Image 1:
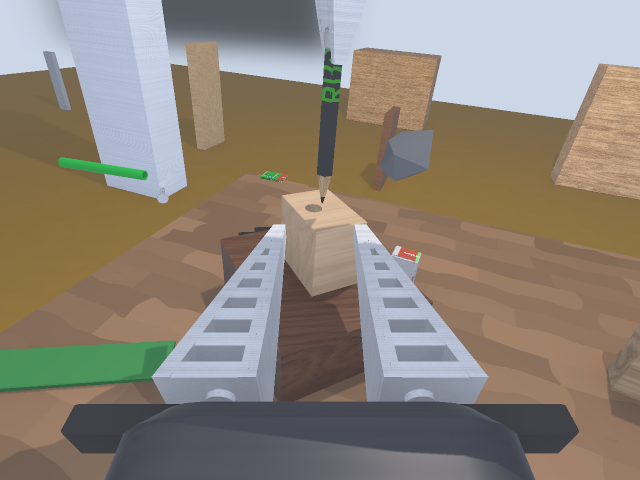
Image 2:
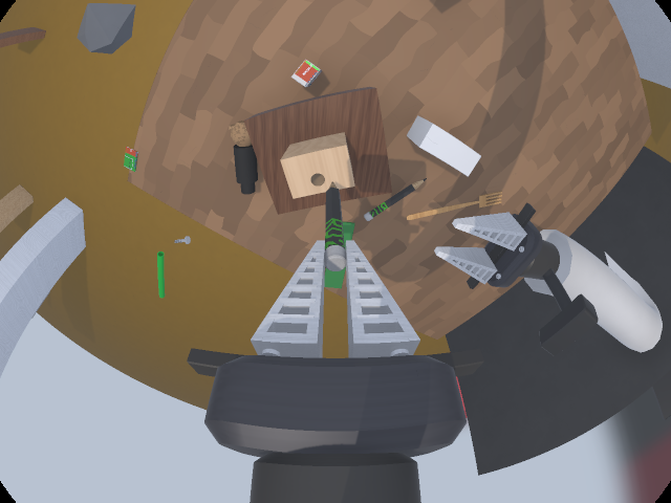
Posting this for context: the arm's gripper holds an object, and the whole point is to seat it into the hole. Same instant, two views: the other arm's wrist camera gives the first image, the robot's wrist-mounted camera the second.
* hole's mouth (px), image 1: [313, 208]
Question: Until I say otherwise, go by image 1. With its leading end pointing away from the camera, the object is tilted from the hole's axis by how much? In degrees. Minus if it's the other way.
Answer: 1
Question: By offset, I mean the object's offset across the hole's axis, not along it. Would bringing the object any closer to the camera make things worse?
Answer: Yes
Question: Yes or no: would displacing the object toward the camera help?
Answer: No
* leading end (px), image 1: [322, 203]
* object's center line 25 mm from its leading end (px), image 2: [333, 197]
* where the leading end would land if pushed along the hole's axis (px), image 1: [321, 216]
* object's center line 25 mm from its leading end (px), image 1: [325, 164]
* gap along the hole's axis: 9.4 mm
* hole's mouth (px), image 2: [317, 179]
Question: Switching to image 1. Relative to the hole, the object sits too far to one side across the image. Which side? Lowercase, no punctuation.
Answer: right
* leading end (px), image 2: [332, 182]
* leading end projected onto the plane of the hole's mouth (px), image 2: [332, 177]
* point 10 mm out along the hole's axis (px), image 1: [314, 194]
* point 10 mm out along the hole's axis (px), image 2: [317, 184]
